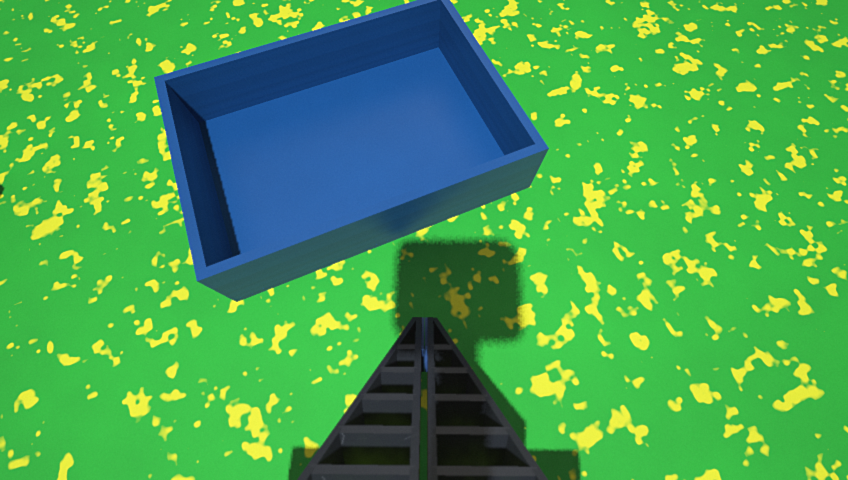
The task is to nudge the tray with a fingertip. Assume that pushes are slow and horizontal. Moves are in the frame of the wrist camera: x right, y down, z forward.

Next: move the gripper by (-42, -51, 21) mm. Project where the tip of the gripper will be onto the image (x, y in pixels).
(328, 201)

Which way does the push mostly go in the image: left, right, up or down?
up

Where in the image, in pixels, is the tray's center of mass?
(351, 141)

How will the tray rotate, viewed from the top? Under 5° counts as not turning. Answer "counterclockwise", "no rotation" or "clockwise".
clockwise

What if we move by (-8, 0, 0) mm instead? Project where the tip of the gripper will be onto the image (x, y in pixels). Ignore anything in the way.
(402, 328)
